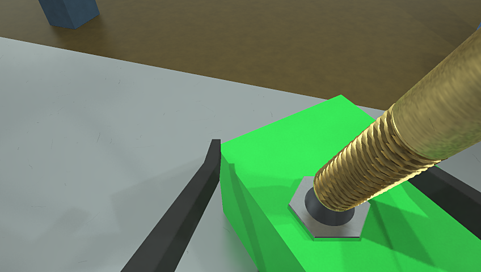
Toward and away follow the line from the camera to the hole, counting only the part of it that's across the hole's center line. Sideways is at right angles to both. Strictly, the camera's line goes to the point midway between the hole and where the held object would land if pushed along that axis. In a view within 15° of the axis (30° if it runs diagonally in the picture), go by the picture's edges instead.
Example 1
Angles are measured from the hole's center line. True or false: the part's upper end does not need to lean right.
true

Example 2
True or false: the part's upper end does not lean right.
false

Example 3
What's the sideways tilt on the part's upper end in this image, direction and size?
Right, 19°

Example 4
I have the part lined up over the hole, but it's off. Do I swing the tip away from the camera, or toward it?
Toward the camera.

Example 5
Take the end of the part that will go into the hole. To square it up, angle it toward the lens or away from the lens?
Toward the lens
